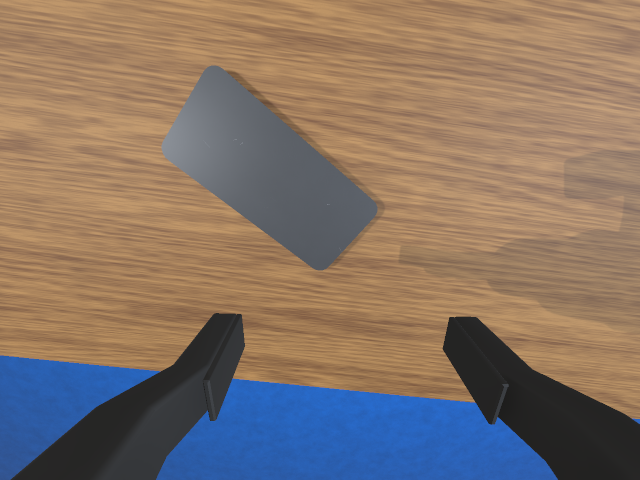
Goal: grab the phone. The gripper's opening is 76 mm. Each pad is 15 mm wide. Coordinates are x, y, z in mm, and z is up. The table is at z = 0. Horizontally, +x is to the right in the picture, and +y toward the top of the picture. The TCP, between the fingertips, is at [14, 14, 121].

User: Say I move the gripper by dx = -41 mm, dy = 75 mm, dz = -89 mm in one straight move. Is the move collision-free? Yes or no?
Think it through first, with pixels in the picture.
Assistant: Path of the gripper's tip: [344, 331] to [268, 132]
Height above the table: 121 mm to 32 mm
Nothing is in the way.
Answer: Yes

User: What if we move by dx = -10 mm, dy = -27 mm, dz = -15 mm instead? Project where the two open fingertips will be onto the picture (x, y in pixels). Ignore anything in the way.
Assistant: [237, 357] and [400, 359]

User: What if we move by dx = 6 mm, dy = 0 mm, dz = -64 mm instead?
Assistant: [284, 261] and [407, 262]

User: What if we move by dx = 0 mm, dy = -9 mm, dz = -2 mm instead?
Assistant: [247, 345] and [439, 348]

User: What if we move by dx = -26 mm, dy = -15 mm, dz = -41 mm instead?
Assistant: [221, 302] and [358, 304]

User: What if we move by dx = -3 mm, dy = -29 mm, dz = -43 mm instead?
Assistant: [265, 321] and [398, 323]

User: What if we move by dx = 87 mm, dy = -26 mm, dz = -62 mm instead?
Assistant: [410, 300] and [528, 301]

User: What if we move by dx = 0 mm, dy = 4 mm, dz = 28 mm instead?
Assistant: [211, 389] and [497, 393]
